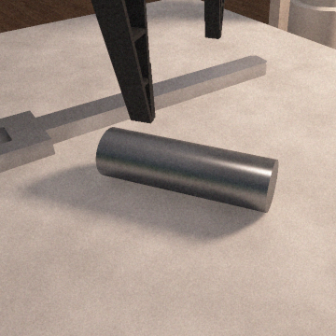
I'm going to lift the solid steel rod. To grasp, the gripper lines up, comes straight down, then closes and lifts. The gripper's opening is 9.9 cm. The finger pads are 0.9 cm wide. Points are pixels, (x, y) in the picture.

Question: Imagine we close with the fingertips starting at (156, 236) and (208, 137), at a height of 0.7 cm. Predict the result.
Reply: It's held firmly, and lifts cleanly.
